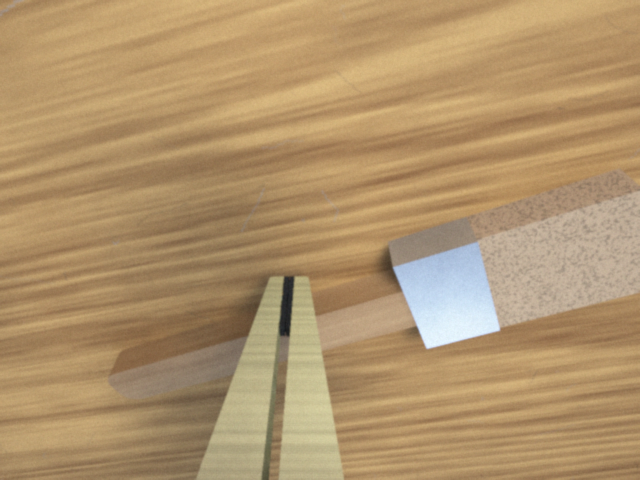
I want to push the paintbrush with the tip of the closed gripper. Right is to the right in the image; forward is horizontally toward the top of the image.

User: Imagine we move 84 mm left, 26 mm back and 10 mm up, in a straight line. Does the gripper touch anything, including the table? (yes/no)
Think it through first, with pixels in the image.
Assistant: Path of the gripper's tip: [289, 280] to [54, 354]
Height above the table: 7 mm to 17 mm
Nothing is in the way.
Answer: no

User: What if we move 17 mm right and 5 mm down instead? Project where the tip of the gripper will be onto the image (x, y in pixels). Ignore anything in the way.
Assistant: [340, 270]

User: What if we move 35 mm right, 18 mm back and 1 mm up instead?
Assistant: [388, 317]

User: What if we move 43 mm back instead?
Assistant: [294, 360]
